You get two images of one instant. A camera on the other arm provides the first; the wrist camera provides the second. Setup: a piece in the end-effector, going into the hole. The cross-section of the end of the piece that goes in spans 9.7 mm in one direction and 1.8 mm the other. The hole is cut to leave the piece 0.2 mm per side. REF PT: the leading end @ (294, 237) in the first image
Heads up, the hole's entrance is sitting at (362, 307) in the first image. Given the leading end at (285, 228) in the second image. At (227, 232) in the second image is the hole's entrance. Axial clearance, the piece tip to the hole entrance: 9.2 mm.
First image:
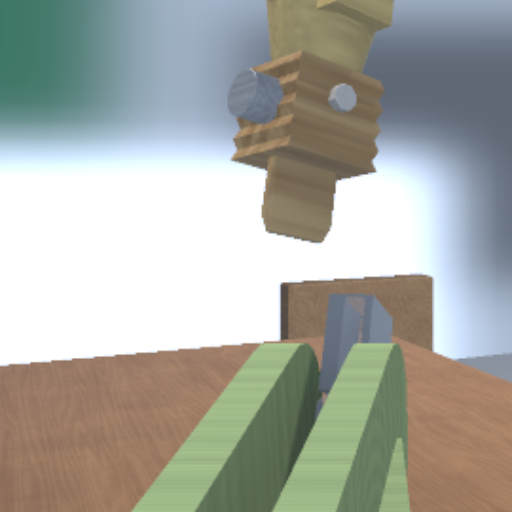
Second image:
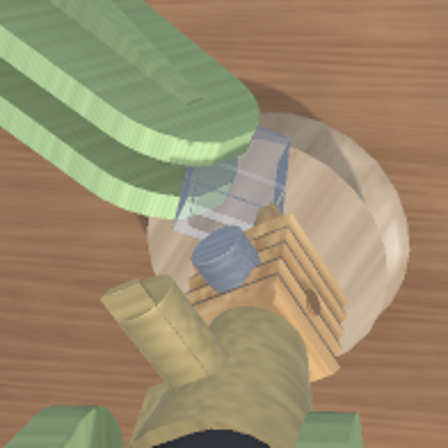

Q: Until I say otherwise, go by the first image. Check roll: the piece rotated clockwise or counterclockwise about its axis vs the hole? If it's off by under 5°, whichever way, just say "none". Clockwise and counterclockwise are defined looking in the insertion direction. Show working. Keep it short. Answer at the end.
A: Across its leading end, its midline runs from (268, 231) to (320, 243)
Matched to the hole, that would run from (286, 230) to (303, 243)
So it's rolled about 38° clockwise
Final answer: clockwise

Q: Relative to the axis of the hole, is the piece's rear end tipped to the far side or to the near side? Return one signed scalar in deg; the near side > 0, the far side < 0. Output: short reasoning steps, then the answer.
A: Leading end at (294, 237)
30 mm back along its center line: (323, 11)
If it were straight, that would be at (323, 19)
The difference has a component of 8.3 px to the near side
At about 3.58 px/mm, that's 8.3 / 3.58 = 2.3 mm
Its rear end leans asin(2.3 / 30) = 4° that way, so its leading end points to the far side
Final answer: +4

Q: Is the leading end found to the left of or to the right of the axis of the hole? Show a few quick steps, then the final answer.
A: Leading end at (294, 237), hole at (362, 307)
Gap along the axis ≈ 9.2 mm
Pushed straight in, it lands at (284, 313)
Its miss has a component of 76.9 px left
Scale that way ≈ 8.88 px/mm
Offset = 76.9 / 8.88 = 8.7 mm
Final answer: left

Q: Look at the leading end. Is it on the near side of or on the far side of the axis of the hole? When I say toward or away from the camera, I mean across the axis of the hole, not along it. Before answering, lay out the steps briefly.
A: The first image: leading end at (294, 237), hole at (362, 307)
The second image: leading end at (285, 228), hole at (227, 232)
Let g be the gap along the axis, d the offset away from the first image's camera, and s the offset to the right in the first image
s ≈ -8.7 mm
In the first image it looks 7.7 mm out along the axis: 0.98 g - 0.21 d - 0.01 s = 7.7
In the second image it looks 6.6 mm across the axis (right is positive): 1.0 d + 0.01 s = 6.6
Solving: g = 9.2 mm, d = 6.7 mm
Final answer: far side

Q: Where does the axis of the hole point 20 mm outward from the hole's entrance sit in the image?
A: (379, 141)

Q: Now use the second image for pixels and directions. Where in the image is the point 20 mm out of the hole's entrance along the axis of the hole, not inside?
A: (209, 339)

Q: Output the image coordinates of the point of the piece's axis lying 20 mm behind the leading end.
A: (259, 342)

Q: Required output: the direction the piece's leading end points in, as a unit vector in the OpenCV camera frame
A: [0.00, -0.52, 0.85]

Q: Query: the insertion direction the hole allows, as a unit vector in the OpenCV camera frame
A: [-0.08, -0.54, 0.84]

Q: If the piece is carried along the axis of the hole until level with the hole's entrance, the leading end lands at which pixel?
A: (289, 184)
